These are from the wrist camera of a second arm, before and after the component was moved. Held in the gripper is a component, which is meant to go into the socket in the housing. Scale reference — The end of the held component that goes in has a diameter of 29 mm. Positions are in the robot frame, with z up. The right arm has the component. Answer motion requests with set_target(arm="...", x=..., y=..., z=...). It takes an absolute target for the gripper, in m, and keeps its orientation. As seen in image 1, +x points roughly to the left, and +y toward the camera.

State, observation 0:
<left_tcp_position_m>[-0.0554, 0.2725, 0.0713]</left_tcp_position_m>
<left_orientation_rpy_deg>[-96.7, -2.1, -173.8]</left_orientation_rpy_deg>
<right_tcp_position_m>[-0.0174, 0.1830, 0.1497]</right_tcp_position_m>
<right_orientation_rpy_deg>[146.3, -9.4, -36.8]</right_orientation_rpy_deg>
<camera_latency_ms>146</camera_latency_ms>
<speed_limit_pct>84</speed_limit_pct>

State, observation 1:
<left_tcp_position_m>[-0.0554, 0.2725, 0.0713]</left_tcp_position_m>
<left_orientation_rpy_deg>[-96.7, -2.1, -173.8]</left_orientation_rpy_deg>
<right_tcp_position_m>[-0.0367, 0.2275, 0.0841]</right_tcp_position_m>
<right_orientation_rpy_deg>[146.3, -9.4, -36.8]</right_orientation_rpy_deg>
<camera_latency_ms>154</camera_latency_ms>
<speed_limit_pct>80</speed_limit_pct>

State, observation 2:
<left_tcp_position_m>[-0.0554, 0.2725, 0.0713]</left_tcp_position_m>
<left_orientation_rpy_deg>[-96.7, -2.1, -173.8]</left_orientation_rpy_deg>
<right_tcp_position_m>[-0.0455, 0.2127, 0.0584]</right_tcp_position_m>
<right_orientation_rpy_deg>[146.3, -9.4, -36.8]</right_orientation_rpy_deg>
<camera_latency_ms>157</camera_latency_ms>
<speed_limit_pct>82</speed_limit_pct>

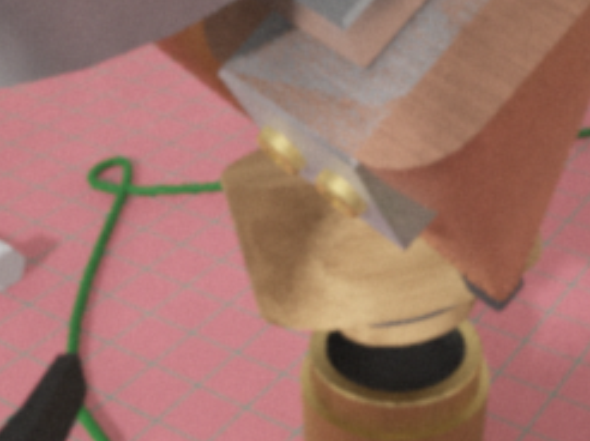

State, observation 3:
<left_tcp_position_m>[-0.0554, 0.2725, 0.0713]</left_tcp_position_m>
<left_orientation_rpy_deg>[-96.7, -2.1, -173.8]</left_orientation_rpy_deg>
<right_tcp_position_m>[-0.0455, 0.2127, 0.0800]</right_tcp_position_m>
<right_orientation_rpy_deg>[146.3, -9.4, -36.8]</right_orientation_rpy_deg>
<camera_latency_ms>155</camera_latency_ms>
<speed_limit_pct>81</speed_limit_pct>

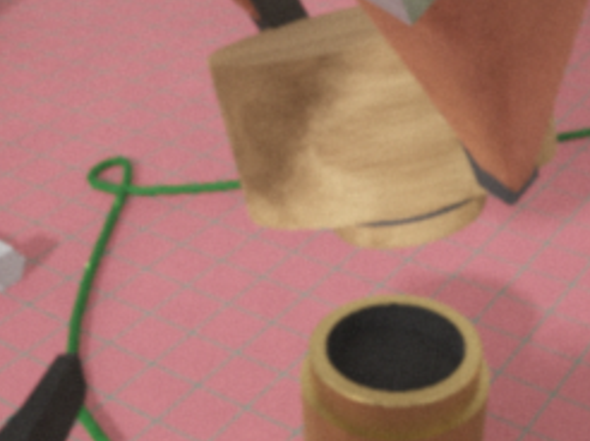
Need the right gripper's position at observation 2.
[-0.0455, 0.2127, 0.0584]
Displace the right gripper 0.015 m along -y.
set_target(arm="right", x=-0.0455, y=0.1977, z=0.0800)
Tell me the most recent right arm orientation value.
[146.3, -9.4, -36.8]
